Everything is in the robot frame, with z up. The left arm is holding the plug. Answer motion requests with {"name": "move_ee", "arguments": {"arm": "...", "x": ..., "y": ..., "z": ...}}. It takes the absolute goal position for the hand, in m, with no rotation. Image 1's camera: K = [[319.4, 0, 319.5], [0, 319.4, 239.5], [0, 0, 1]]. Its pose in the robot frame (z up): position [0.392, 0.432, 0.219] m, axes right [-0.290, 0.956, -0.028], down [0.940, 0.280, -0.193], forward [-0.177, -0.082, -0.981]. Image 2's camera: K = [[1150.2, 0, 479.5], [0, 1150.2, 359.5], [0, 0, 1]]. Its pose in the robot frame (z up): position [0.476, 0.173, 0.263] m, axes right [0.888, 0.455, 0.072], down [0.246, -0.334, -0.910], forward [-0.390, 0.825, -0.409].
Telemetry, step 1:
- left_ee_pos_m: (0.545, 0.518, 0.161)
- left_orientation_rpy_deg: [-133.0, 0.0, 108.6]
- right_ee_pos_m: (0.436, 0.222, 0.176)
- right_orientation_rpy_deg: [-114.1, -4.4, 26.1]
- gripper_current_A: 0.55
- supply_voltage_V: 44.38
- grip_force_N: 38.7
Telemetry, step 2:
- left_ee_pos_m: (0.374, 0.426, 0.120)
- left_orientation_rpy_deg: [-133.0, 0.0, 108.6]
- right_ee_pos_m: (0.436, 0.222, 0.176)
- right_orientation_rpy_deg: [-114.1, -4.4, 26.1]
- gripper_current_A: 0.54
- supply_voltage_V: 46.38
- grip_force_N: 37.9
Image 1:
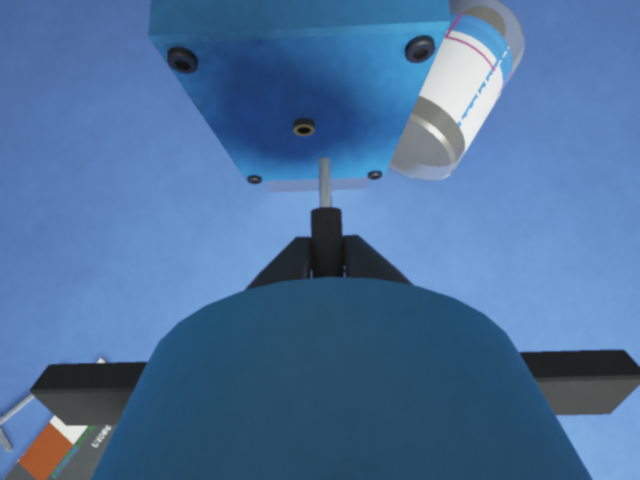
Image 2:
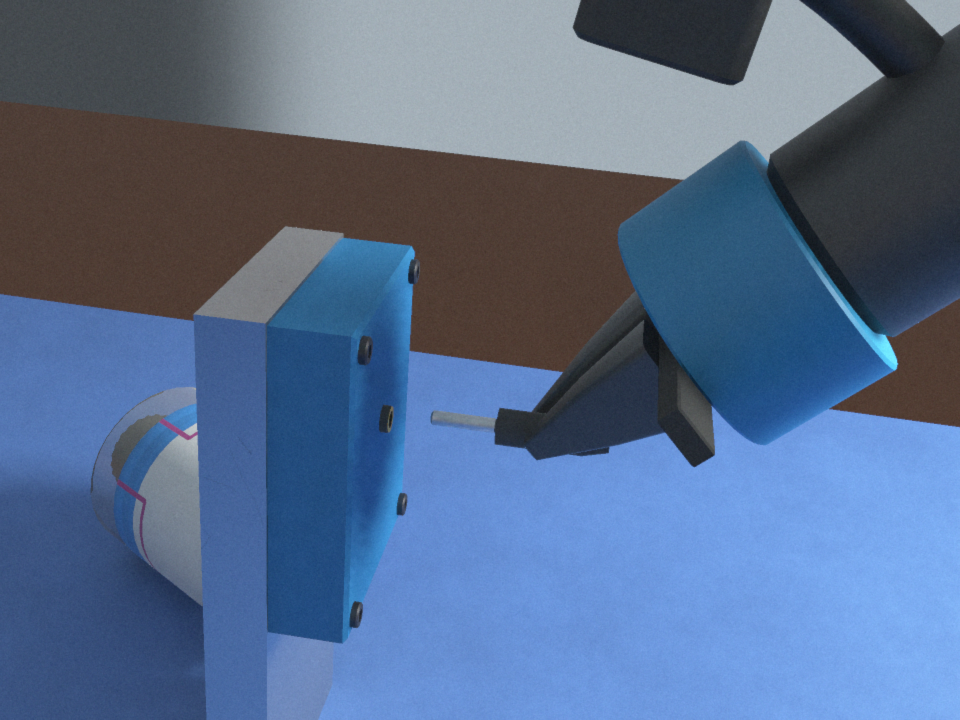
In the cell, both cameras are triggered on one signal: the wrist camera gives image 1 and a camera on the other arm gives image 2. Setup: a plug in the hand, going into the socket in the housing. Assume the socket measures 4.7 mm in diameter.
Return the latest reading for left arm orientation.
[-133.0, 0.0, 108.6]
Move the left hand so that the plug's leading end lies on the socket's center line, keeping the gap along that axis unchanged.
{"name": "move_ee", "arguments": {"arm": "left", "x": 0.376, "y": 0.420, "z": 0.121}}
